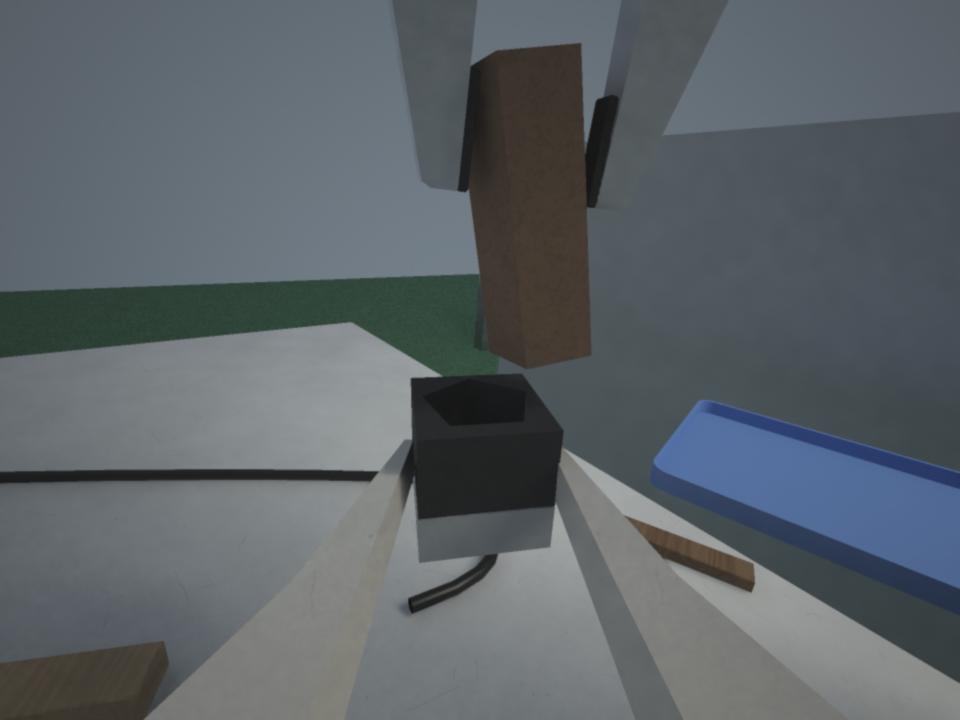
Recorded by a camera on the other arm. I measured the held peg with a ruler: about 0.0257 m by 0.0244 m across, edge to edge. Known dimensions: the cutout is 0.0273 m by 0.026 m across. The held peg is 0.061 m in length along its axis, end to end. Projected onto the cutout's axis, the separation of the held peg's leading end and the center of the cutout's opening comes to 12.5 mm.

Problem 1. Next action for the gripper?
Tilt the held peg's back end 9 degrees right and 3 degrees farther from the camera, pivoting on its leading end. Turn it 2 degrees clockwise, as seen from its back end. Move the held peg 15 mm left and 8 mm closer to the camera. Then slide it straight in.

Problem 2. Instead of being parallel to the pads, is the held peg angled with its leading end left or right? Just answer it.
Right

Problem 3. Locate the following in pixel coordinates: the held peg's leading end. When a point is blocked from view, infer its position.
(542, 347)

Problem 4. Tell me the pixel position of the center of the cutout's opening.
(478, 401)

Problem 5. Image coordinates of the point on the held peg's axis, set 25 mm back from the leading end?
(534, 246)

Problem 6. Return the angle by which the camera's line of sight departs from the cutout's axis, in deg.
64

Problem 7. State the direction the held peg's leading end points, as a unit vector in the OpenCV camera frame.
[0.13, 0.92, 0.37]

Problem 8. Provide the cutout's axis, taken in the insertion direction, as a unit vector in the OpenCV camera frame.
[-0.03, 0.94, 0.35]

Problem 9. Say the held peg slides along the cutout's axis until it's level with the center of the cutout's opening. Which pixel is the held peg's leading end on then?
(538, 392)

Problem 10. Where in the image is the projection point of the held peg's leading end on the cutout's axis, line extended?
(480, 353)
